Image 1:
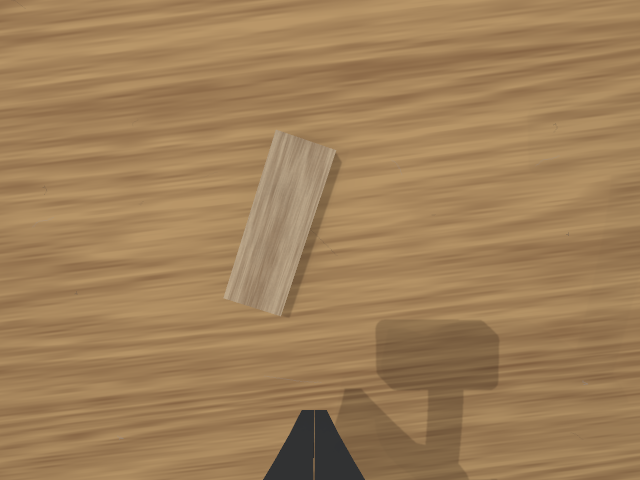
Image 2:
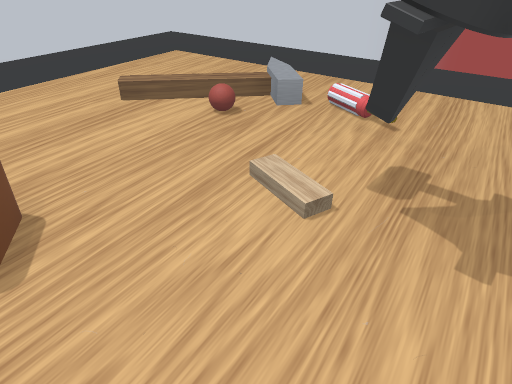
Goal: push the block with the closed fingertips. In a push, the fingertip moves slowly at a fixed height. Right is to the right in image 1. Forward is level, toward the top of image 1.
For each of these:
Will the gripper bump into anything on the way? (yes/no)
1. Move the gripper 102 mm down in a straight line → yes
